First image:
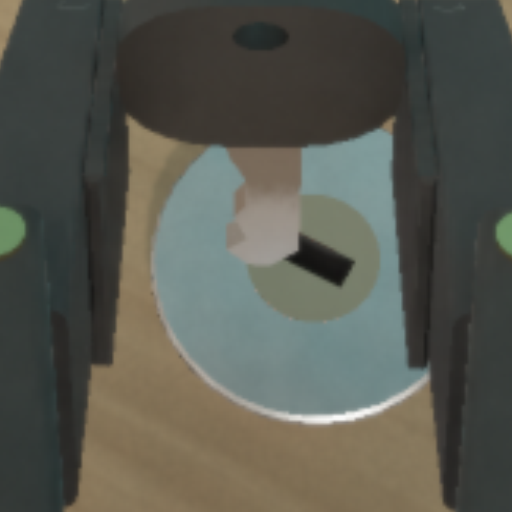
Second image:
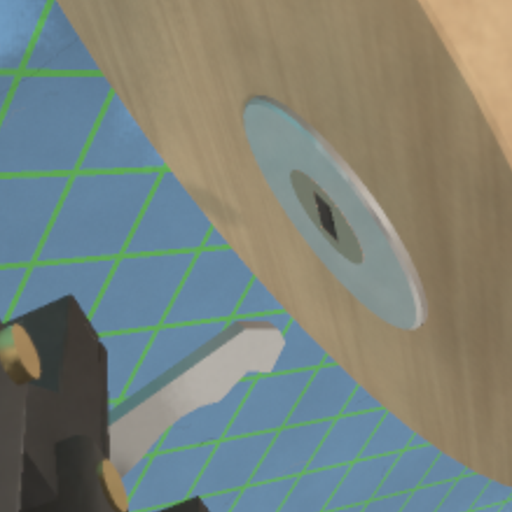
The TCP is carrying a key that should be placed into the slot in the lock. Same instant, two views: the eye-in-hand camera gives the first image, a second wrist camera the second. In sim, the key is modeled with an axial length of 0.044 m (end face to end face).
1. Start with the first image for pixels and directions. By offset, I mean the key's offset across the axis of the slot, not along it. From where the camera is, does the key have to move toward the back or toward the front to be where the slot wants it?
back

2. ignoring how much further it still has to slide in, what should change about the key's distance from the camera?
make it farther

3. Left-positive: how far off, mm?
4.8 mm

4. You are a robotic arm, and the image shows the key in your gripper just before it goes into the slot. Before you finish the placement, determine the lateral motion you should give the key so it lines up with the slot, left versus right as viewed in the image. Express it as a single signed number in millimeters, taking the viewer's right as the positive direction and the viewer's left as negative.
+4.8 mm

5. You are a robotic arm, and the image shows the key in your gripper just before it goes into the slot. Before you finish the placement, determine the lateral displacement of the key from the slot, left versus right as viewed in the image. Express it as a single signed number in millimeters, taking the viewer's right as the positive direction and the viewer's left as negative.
-4.8 mm

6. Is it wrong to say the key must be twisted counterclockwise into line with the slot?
Yes
